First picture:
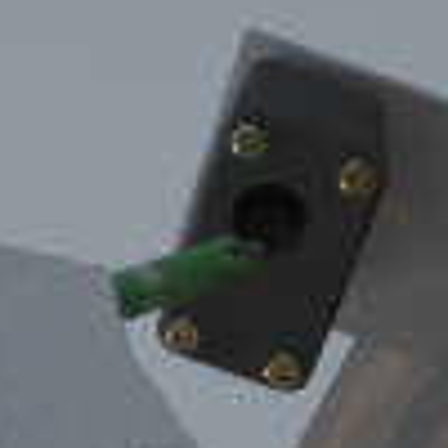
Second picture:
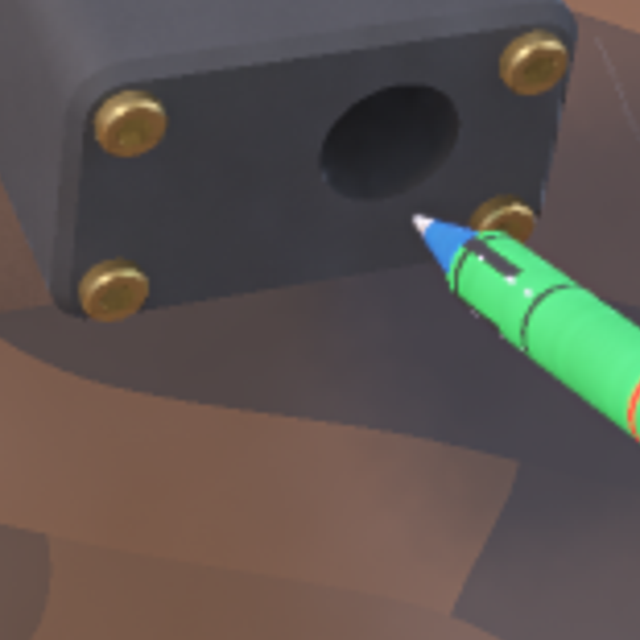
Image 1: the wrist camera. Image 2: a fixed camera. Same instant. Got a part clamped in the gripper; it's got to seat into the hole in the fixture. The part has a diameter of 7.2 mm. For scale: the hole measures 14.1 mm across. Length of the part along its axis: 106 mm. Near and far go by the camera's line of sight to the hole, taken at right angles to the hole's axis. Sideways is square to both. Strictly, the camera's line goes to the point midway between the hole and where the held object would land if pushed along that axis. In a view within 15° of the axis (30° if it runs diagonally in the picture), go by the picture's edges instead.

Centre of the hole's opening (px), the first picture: (269, 220)
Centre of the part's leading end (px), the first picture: (262, 247)
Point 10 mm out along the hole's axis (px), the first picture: (264, 238)
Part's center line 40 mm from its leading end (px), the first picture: (158, 284)
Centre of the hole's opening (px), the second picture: (390, 143)
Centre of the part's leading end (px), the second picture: (417, 220)
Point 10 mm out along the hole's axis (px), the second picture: (431, 212)
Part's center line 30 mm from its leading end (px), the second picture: (587, 345)
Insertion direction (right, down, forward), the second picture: [-0.31, -0.56, 0.77]
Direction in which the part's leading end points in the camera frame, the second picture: [-0.37, -0.23, 0.90]
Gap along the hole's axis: 10.5 mm
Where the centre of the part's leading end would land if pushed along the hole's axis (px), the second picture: (374, 146)
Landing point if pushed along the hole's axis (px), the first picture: (267, 228)
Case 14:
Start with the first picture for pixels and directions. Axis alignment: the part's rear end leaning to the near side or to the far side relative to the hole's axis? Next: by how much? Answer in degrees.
Near side, 6 deg
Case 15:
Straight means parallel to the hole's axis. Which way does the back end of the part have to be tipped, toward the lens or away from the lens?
Away from the lens
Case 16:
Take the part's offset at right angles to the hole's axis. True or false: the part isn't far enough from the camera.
False
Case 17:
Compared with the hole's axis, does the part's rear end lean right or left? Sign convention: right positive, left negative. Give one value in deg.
-20
